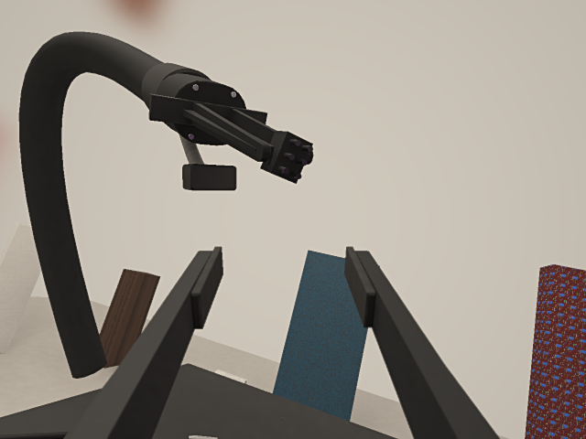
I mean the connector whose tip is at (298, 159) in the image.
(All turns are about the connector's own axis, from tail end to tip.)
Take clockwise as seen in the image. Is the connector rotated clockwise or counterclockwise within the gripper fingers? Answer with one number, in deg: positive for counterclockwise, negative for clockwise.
-18.1

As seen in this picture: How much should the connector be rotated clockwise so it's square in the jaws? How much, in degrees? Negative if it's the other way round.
-18.1

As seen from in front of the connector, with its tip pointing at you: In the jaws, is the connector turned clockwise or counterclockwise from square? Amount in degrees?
Clockwise, 18.1°

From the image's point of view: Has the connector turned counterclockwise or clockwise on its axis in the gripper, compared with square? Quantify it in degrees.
Clockwise, 18.1°
